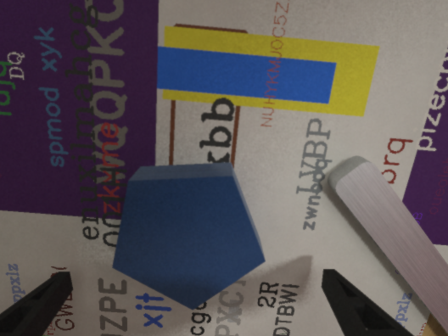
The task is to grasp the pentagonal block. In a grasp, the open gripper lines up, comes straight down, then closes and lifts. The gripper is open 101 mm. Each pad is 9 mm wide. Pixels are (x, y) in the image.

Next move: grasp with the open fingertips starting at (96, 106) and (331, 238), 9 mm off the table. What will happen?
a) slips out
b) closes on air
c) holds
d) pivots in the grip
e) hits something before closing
a
